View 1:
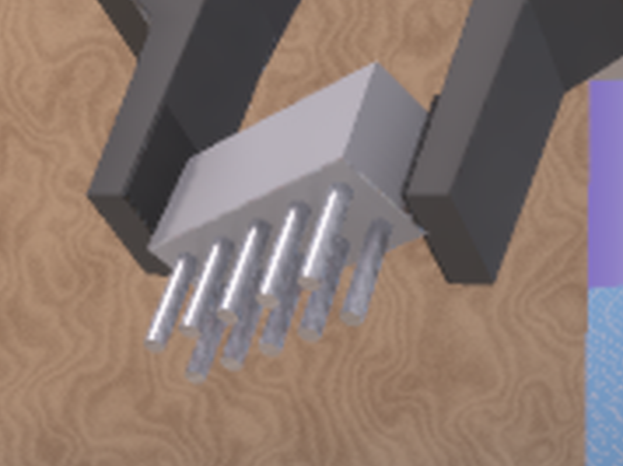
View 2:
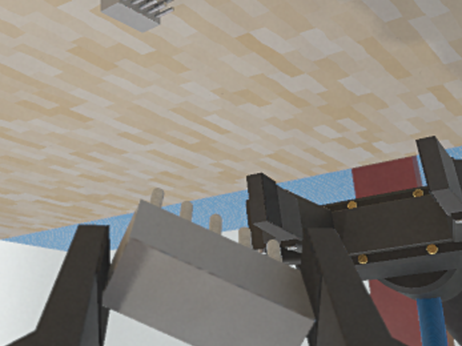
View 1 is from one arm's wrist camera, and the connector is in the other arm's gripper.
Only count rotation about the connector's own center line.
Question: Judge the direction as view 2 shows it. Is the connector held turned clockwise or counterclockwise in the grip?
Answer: Clockwise
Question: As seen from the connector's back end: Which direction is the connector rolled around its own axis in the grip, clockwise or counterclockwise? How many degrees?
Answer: Clockwise, 24 deg
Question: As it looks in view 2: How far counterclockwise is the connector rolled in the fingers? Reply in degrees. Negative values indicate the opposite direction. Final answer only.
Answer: -24
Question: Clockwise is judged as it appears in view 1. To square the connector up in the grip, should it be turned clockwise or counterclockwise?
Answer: Clockwise
